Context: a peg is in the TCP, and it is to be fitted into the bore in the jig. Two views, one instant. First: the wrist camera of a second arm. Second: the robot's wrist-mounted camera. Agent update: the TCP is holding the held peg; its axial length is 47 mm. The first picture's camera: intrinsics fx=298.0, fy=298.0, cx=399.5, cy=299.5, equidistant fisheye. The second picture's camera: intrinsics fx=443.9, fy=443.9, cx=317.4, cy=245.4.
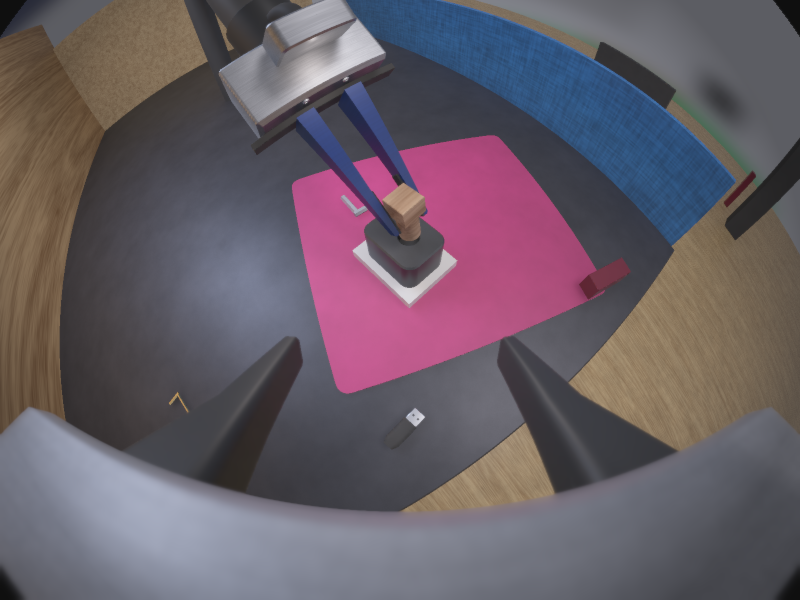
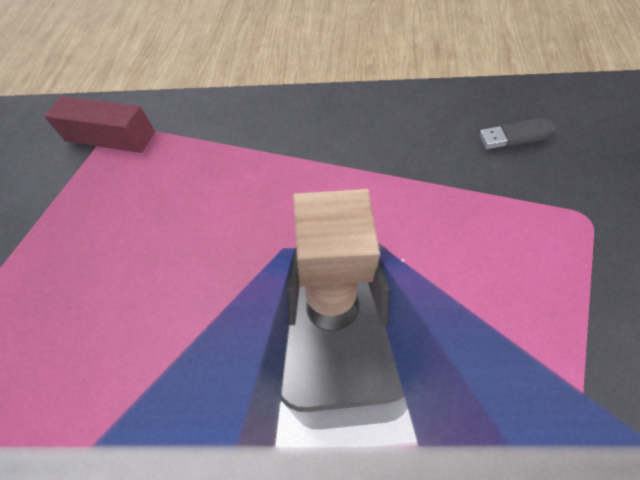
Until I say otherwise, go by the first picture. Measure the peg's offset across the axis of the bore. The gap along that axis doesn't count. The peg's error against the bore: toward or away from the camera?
Toward
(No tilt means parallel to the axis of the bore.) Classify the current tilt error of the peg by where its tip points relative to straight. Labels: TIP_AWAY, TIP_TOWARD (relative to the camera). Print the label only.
TIP_AWAY
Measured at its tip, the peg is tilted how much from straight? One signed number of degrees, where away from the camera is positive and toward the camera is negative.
+4°
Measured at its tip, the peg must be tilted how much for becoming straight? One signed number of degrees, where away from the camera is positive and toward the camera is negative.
-4°
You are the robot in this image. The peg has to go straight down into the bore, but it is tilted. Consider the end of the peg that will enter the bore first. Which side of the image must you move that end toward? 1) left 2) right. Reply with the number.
1
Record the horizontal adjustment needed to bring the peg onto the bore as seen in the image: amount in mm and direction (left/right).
0.9 mm left
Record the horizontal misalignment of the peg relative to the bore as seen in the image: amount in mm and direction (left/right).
0.9 mm right
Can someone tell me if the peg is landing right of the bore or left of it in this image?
It's landing right of it.
